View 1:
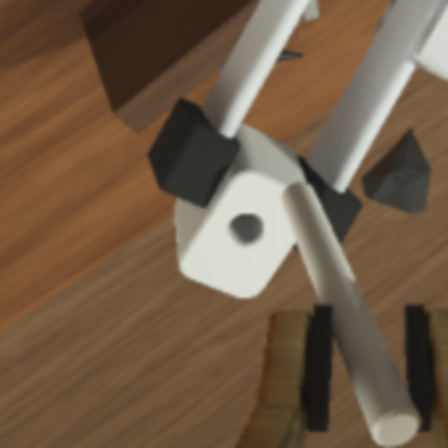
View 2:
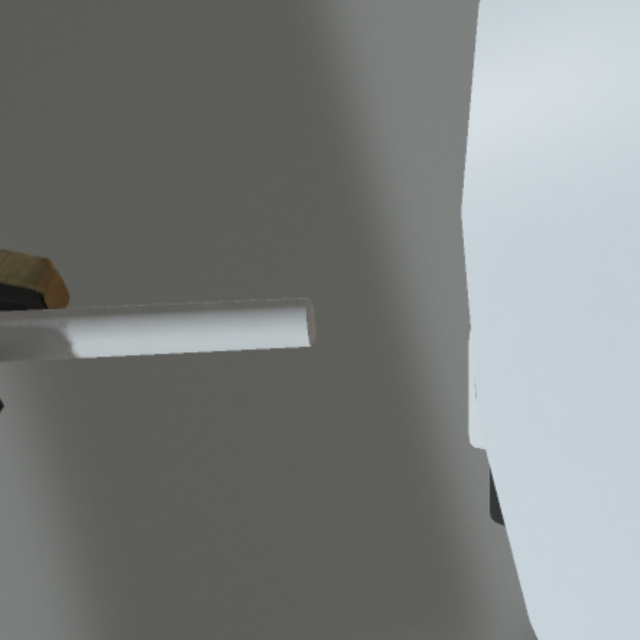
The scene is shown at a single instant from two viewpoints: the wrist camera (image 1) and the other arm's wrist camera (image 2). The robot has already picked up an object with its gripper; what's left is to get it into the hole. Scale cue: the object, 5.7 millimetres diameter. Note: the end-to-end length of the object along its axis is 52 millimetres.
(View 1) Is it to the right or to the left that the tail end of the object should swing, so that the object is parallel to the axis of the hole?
Left

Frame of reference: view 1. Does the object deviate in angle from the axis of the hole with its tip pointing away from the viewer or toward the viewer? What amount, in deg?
2 degrees toward

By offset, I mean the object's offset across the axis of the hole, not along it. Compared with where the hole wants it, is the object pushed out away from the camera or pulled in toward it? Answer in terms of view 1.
Pulled in
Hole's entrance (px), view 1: (246, 229)
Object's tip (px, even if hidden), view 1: (297, 195)
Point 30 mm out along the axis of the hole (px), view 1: (267, 323)
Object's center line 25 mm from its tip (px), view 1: (335, 285)
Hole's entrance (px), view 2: (477, 373)
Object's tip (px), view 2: (313, 321)
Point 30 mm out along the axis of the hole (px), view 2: (264, 372)
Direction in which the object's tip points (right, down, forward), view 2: [0.99, -0.06, 0.08]
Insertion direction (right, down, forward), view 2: [1.00, 0.00, 0.08]
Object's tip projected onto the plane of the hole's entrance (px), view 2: (492, 323)
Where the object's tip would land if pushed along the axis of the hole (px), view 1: (278, 141)

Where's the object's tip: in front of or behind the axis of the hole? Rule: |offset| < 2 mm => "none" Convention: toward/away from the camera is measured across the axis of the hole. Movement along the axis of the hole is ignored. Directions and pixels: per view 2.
In front
